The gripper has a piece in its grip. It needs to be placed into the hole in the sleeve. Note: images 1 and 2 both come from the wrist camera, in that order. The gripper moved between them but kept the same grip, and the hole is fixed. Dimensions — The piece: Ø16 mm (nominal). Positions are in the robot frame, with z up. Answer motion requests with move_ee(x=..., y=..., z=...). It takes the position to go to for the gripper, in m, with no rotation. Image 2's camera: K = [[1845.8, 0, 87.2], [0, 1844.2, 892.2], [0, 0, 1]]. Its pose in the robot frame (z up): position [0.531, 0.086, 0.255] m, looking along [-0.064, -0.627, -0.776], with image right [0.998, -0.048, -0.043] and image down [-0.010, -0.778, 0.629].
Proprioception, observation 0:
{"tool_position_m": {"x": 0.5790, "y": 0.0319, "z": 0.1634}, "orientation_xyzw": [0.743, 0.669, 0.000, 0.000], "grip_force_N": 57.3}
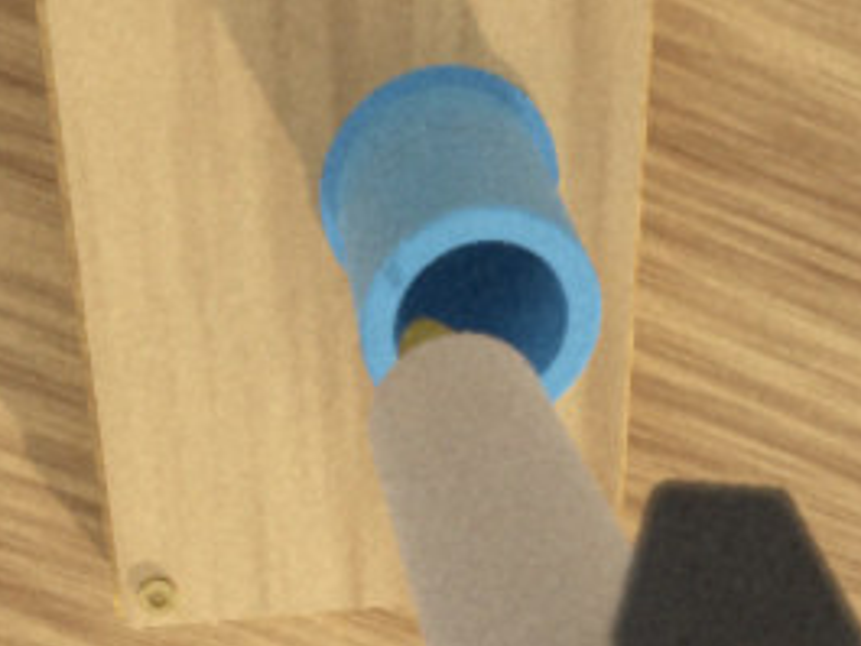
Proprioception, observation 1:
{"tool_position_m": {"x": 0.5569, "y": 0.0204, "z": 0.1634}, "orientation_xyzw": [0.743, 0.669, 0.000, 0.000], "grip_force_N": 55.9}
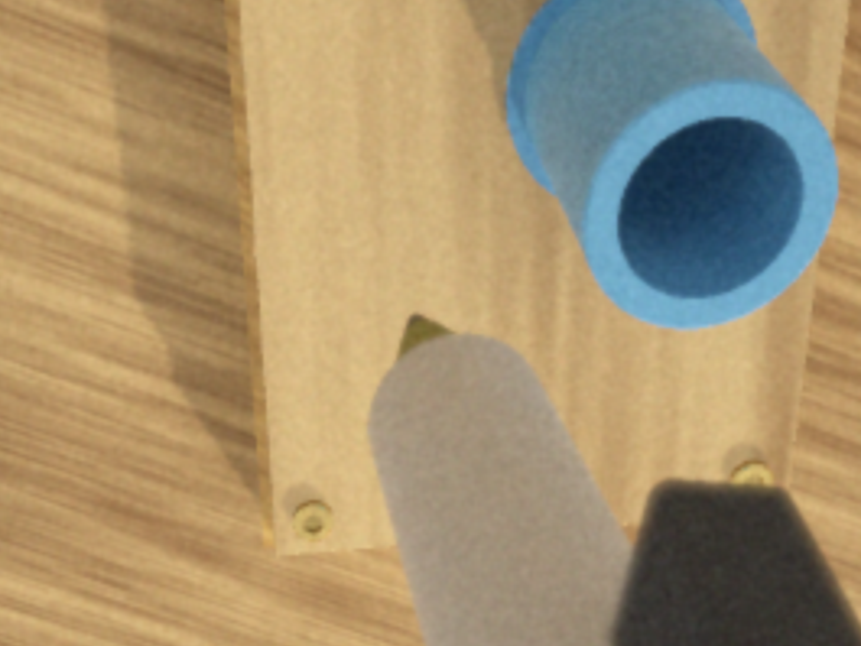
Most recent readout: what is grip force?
55.9 N
